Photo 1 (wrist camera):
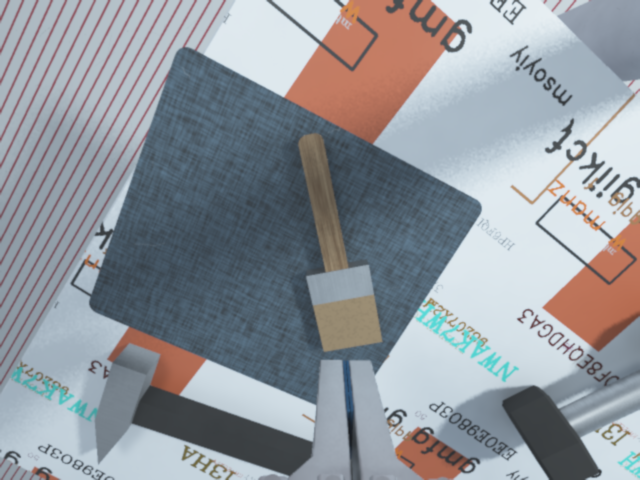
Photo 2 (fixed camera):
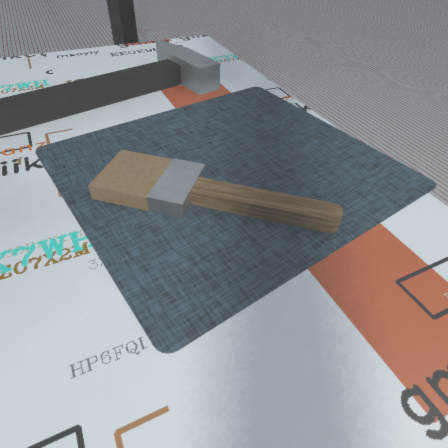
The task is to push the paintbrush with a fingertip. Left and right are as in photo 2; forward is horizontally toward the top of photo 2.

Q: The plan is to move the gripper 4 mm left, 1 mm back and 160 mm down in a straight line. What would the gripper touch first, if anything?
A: The paintbrush
